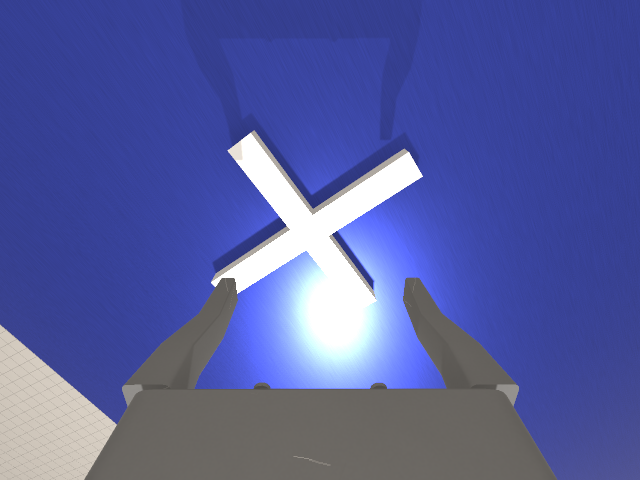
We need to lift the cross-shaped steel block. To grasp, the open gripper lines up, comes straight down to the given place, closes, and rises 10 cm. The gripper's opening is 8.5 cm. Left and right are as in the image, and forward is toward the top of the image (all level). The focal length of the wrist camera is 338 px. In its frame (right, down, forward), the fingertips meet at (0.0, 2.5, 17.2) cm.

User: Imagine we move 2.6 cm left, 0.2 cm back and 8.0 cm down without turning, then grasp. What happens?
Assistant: It's held firmly, and lifts cleanly.
